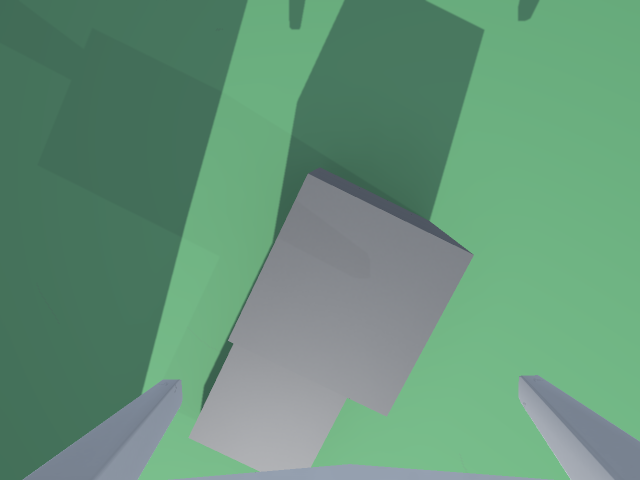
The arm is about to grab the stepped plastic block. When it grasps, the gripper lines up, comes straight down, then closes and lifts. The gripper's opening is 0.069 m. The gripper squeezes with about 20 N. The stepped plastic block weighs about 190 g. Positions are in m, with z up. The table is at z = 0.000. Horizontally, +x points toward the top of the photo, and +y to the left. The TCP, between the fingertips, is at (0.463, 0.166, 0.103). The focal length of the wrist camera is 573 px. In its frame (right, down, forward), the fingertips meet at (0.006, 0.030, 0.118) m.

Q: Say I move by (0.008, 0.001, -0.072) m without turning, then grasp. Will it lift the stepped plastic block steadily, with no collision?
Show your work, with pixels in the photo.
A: Open fingertips: (239, 277) and (450, 273)
Their height above the table: 0.030 m
Way in: clear.
The fingers overlap it by 0.043 m from their tips.
Width at the pads: 0.055 m
Once gripped, the pads press on it about 25° from head-on.
Weight: about 190 g
Center of mass: (330, 300), 0.009 m horizontally from the middle of where it's gripped
The pads can hold that.
Answer: Yes.

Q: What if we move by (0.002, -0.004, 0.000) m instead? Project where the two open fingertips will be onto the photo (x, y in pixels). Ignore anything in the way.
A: (200, 379) and (539, 375)

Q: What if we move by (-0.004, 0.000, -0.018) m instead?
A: (203, 374) and (495, 371)

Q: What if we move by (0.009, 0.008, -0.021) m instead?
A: (173, 317) and (461, 313)

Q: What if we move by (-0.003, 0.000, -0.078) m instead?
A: (245, 306) and (448, 303)

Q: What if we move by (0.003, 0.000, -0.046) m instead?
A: (226, 315) and (469, 311)
